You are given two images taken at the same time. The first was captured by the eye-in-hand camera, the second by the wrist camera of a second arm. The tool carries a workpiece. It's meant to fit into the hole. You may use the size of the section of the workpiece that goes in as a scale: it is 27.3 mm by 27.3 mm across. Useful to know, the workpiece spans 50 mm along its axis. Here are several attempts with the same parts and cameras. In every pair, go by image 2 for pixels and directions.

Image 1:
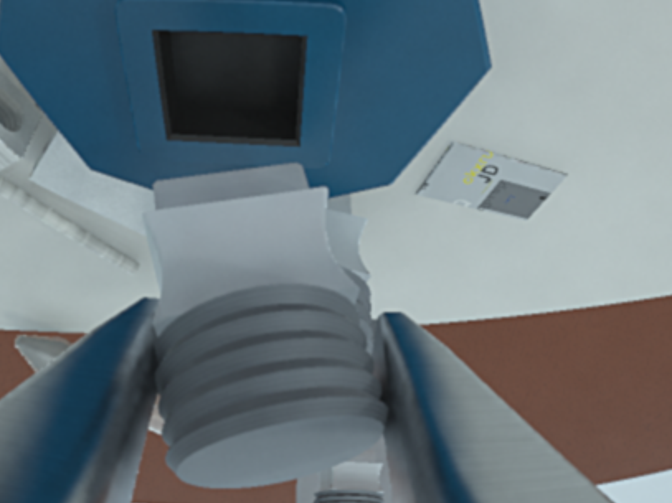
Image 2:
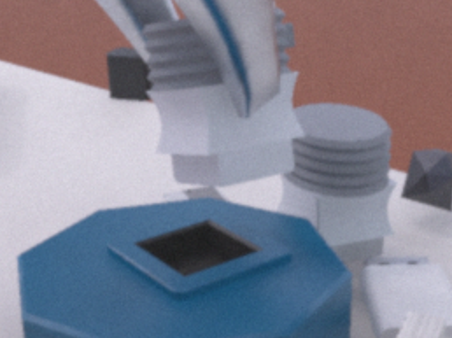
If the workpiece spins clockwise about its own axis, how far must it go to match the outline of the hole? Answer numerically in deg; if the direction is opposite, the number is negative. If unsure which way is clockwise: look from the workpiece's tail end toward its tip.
-1
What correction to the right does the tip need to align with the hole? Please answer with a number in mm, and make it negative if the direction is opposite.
-12.0
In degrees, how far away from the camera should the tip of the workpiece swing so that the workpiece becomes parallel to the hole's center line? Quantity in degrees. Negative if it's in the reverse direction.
14
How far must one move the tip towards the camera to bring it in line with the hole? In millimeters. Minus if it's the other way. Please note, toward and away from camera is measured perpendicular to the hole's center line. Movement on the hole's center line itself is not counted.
9.6
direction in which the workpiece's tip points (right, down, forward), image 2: [0.13, 0.98, 0.18]

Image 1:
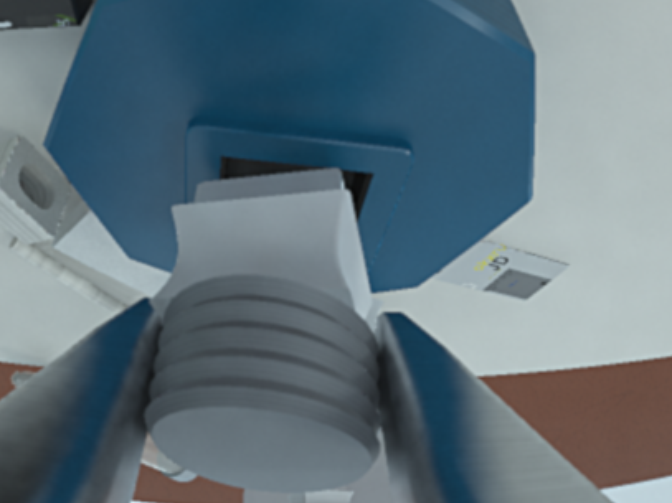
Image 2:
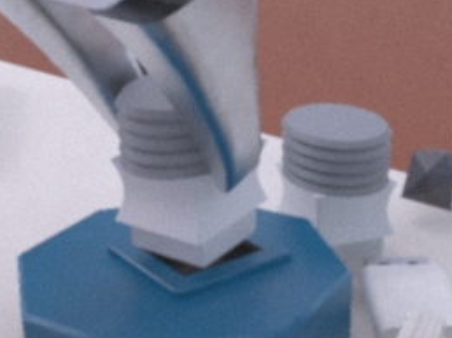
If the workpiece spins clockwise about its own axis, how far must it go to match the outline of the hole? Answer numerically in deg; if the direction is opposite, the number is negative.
19
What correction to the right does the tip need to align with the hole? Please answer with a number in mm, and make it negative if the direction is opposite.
0.9
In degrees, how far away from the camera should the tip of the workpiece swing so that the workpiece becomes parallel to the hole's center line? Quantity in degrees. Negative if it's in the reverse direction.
-2
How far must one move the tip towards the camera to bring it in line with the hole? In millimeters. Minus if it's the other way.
-2.0
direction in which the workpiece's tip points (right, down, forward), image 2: [0.04, 0.89, 0.44]

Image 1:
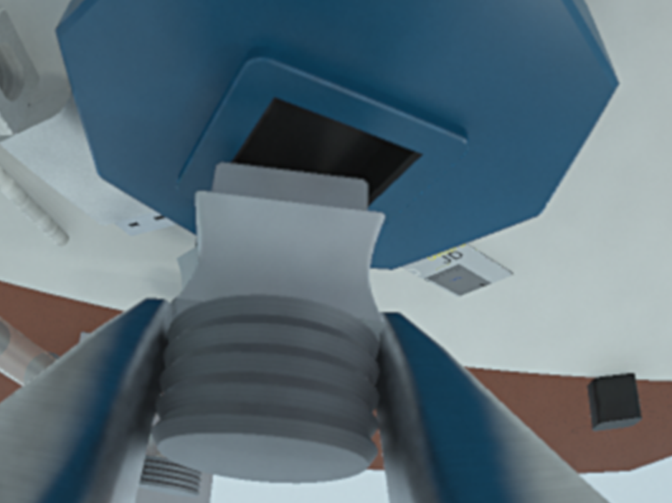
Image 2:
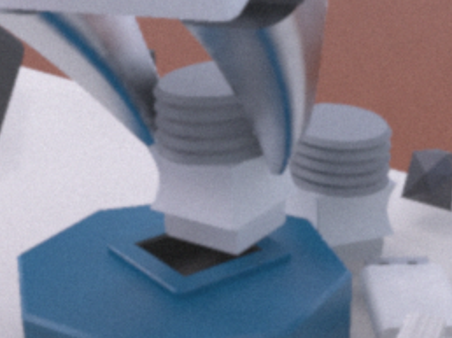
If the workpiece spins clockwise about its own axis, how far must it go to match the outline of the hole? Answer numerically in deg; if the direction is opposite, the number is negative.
19
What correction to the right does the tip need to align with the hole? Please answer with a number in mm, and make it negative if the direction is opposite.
-9.1
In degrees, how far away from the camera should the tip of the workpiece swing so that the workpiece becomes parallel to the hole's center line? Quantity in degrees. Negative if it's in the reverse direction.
0
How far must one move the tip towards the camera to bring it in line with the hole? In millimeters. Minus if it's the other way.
5.4
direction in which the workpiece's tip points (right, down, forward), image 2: [0.03, 0.91, 0.41]

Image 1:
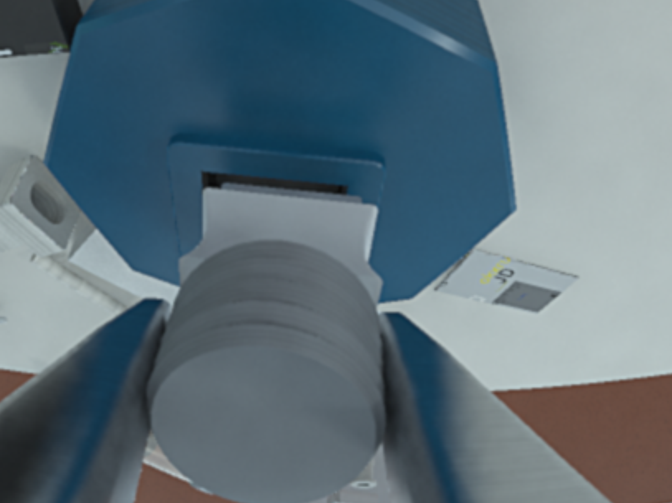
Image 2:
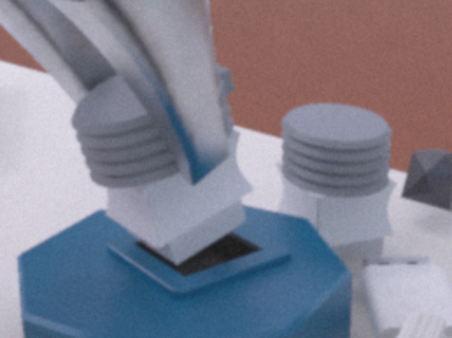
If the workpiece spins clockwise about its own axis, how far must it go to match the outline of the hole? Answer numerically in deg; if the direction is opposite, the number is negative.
0
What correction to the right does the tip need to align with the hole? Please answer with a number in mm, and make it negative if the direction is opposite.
3.0
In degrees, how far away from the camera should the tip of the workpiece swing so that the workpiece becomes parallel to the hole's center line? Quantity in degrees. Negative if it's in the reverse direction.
-8
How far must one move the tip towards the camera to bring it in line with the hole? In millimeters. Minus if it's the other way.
2.5
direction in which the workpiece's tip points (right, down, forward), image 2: [0.23, 0.81, 0.53]
